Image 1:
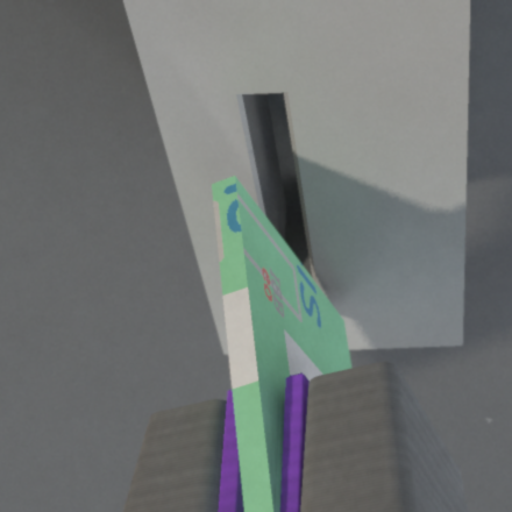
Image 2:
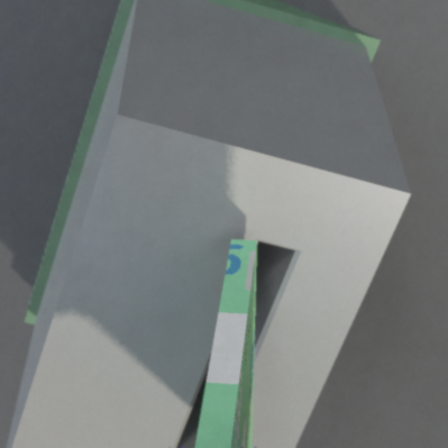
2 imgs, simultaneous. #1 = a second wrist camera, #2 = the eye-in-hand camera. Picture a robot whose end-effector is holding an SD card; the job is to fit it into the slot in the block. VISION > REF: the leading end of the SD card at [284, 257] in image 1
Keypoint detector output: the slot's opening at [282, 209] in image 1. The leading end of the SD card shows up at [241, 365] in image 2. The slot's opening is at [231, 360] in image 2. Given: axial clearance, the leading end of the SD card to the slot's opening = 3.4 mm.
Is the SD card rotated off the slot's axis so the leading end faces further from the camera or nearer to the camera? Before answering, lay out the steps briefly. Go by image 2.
If it were straight, the SD card would be seen about 42° from end-on
It's seen about 35° from end-on
Its rear end leans 42 - 35 = 7° nearer to the camera, so its leading end points further from the camera
So: further

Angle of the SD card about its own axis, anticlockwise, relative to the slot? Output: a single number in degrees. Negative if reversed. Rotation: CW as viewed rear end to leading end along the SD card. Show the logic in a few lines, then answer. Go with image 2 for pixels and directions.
Across its leading end, its midline runs from [229, 364] to [254, 365]
Matched to the slot, that would run from [230, 361] to [253, 368]
So it's rolled about 17° anticlockwise
So: +17

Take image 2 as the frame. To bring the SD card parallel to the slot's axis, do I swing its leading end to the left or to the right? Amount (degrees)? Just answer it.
left, 6°

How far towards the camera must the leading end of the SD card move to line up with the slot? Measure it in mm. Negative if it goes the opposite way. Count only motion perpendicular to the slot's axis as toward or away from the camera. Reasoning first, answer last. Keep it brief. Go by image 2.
Image 2: leading end at [241, 365], slot at [231, 360]
Image 1: leading end at [284, 257], slot at [282, 209]
Let g be the gap along the axis, d the offset away from image 2's camera, and s the offset to the right in image 2
s ≈ 0.9 mm
In image 2 it looks 0.4 mm out along the axis: 0.67 g + 0.75 d = 0.4
In image 1 it looks 4.2 mm out along the axis: 0.72 g - 0.61 d + 0.33 s = 4.2
Solving: g = 3.3 mm, d = -2.5 mm
So: -2.5
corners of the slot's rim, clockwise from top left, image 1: [241, 97], [283, 95], [315, 299], [281, 300]
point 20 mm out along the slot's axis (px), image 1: [273, 394]
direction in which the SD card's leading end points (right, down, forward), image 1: [-0.15, -0.88, 0.45]
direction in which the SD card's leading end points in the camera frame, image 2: [0.08, -0.28, 0.96]
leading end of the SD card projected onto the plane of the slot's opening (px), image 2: [240, 338]
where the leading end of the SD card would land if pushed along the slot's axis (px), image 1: [285, 229]
